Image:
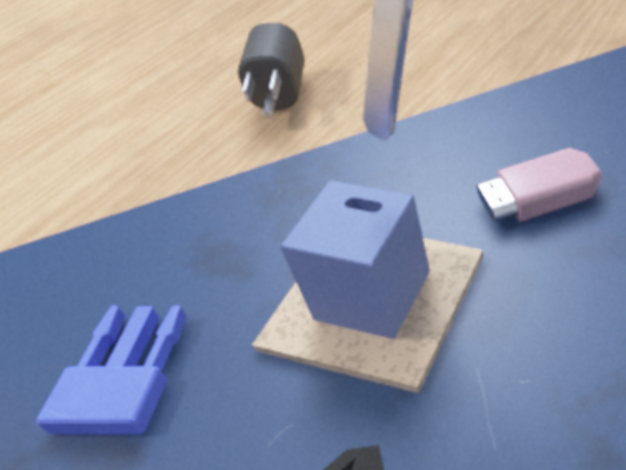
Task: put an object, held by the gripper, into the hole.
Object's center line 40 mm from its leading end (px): x=390, y=20
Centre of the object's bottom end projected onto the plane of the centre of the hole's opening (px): x=389, y=182
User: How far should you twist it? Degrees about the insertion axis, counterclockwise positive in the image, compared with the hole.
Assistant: +15
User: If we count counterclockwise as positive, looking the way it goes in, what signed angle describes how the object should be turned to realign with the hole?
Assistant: 15°
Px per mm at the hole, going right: 3.0
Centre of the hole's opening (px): x=363, y=204
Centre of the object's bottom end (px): x=377, y=134
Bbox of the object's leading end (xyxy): [367, 128, 386, 140]
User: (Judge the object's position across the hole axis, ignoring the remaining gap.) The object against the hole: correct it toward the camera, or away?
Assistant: toward the camera
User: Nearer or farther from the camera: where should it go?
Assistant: nearer
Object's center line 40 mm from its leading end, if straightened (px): x=348, y=19
